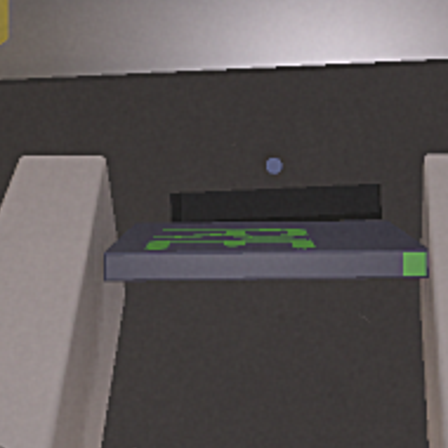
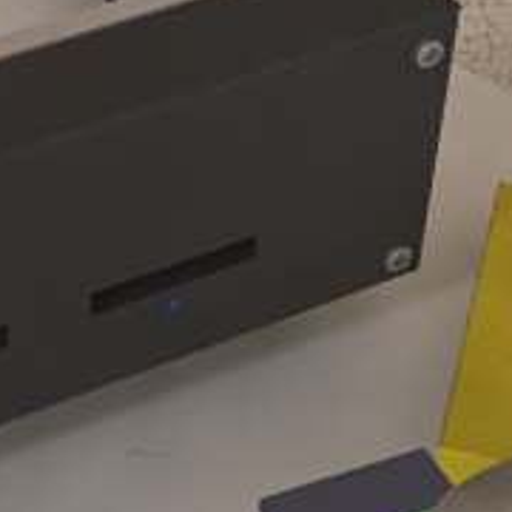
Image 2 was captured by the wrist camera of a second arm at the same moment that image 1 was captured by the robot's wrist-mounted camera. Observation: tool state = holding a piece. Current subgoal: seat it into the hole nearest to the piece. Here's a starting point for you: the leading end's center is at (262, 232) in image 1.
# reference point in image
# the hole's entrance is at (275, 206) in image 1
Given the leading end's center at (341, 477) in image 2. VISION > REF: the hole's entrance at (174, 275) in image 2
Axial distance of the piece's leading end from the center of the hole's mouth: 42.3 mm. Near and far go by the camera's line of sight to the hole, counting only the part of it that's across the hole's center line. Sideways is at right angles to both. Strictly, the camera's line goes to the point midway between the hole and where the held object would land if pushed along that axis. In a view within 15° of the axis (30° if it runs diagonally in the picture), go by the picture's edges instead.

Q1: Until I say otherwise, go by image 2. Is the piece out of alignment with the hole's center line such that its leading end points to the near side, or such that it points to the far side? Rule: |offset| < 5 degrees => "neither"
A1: neither
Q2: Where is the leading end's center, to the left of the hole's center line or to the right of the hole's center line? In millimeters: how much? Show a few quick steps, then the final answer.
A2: Leading end at (341, 477), hole at (174, 275)
Gap along the axis ≈ 42.3 mm
Pushed straight in, it lands at (172, 276)
Its miss has a component of 2.2 px left
Scale that way ≈ 7.29 px/mm
Offset = 2.2 / 7.29 = 0.3 mm
So: 0.3 mm left
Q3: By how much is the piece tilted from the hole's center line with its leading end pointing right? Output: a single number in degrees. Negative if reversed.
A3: 3
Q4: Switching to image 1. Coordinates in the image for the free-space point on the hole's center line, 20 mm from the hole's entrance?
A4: (268, 217)
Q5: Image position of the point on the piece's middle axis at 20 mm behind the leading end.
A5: (265, 251)
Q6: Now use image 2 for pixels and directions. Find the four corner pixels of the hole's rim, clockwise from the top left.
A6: (91, 293), (257, 234), (254, 258), (90, 317)
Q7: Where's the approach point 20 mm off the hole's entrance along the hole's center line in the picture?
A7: (251, 366)
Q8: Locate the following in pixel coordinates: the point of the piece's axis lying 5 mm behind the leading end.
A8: (361, 504)
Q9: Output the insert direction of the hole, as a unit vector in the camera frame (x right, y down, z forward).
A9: [-0.50, -0.59, 0.63]
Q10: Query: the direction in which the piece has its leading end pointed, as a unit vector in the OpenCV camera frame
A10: [-0.44, -0.61, 0.66]
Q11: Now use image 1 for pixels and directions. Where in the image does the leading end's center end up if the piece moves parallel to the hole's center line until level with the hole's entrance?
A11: (278, 205)
